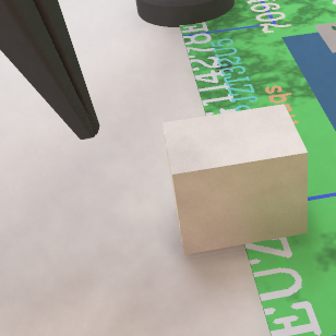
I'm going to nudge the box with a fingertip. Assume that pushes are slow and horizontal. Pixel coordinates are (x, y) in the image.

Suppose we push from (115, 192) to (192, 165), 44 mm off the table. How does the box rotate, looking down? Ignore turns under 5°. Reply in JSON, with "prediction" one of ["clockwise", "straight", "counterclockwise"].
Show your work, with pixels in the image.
In the image, it goes mostly right.
The center of mass is at (235, 178). Projected to the push's height, it's at (232, 150).
The push's line passes through the center of mass.
Pushing right, through the center of mass, slides it with almost no turn.
Answer: {"prediction": "straight"}
